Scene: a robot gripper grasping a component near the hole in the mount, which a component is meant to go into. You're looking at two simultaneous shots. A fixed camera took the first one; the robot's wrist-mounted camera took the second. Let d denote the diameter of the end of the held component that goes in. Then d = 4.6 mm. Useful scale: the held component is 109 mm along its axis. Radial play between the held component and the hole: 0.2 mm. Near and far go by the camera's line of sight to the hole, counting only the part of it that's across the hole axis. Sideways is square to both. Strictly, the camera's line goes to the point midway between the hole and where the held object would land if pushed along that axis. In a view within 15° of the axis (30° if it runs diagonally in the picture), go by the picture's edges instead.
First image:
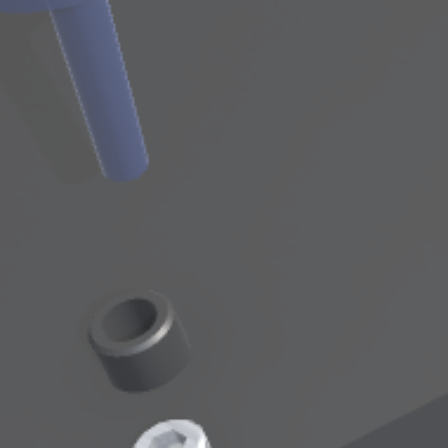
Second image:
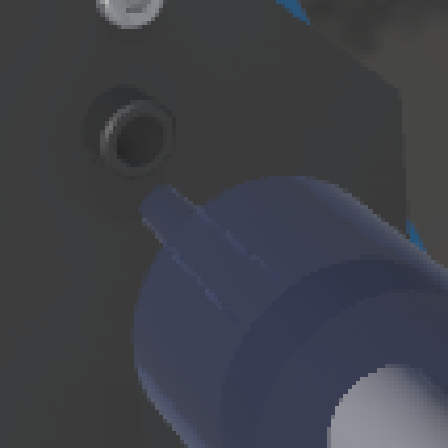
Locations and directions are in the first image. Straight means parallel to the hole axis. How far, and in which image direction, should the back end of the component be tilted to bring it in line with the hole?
7° to the left
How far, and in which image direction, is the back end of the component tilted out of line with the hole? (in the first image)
7° to the right
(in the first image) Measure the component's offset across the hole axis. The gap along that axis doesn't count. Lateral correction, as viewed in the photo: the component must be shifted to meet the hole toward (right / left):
Left
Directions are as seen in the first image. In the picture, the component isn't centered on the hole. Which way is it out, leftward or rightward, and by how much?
Rightward, 5 mm
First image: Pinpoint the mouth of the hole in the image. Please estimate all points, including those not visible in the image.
(129, 320)
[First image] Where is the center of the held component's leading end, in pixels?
(125, 166)
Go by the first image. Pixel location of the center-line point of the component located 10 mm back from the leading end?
(95, 64)
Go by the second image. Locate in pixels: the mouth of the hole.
(141, 140)
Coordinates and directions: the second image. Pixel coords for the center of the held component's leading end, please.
(161, 207)
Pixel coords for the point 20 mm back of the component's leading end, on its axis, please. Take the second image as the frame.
(251, 295)
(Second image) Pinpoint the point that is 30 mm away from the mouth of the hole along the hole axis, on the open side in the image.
(308, 261)
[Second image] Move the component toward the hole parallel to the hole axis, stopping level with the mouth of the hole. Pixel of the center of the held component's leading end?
(89, 152)
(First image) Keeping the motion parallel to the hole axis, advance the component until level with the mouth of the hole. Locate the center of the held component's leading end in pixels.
(185, 296)
